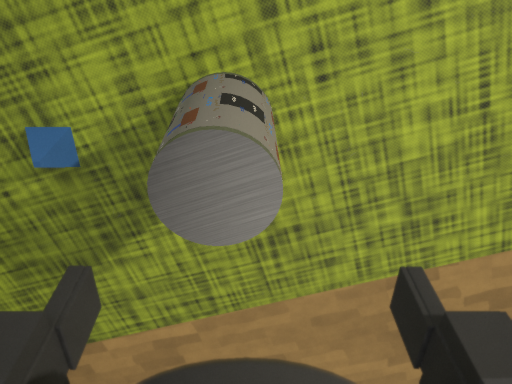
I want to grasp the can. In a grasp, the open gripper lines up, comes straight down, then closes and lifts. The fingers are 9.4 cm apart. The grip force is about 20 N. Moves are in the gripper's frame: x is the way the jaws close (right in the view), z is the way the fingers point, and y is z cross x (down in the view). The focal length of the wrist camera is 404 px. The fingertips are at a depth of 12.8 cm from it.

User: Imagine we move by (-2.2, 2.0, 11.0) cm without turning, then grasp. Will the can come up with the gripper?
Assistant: Yes.

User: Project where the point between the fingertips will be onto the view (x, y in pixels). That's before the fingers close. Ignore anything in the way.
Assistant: (209, 174)

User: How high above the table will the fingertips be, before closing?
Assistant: 9.5 cm

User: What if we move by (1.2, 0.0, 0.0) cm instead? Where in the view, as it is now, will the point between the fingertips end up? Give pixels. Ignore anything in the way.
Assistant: (284, 286)

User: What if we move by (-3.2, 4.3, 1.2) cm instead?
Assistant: (166, 344)

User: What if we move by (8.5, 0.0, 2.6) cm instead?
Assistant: (473, 238)

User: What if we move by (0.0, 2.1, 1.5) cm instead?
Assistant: (246, 298)

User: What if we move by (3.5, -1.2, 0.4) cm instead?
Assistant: (357, 249)

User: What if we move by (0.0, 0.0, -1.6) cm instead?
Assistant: (246, 326)
